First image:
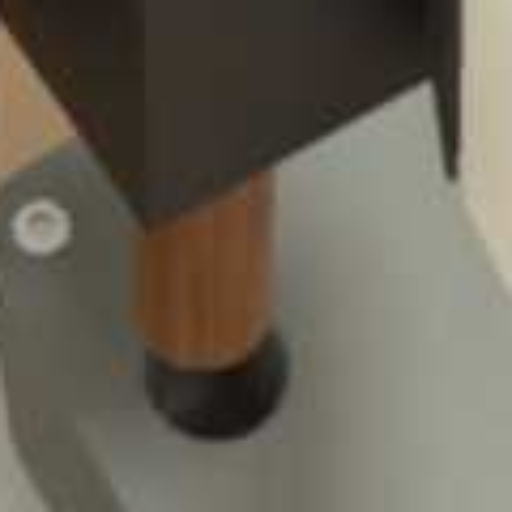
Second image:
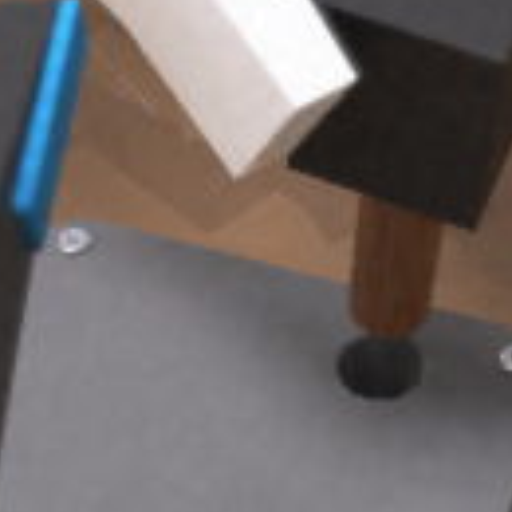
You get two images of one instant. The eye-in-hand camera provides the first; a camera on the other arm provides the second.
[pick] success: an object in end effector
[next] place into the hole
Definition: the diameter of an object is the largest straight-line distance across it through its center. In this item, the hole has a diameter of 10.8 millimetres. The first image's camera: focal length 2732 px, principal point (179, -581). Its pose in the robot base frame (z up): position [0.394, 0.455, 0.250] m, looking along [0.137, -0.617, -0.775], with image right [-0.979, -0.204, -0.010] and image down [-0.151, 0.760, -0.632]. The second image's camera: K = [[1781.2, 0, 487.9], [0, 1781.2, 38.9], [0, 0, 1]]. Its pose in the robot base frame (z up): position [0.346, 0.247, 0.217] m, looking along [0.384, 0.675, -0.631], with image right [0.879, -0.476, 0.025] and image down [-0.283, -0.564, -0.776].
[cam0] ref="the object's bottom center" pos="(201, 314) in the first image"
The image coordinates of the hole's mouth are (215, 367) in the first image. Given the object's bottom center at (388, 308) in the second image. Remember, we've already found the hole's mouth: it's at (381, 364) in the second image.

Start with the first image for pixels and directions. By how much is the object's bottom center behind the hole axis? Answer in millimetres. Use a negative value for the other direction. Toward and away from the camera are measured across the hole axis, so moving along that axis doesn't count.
0
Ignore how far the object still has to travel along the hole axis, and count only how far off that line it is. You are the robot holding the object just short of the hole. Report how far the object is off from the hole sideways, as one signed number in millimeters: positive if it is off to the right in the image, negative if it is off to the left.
-1 mm
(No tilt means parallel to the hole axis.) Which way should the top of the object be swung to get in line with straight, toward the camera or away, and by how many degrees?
Toward the camera, 9°
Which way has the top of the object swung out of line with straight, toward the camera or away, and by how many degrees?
Away from the camera, 9°
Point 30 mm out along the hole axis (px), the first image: (215, 205)
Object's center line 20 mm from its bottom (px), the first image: (202, 158)
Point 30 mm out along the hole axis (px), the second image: (377, 192)
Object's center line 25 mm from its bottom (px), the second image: (407, 180)
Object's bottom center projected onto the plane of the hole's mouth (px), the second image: (389, 361)
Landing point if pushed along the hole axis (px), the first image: (202, 363)
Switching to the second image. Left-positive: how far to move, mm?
1 mm
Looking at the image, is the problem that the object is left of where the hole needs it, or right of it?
It's right of it.
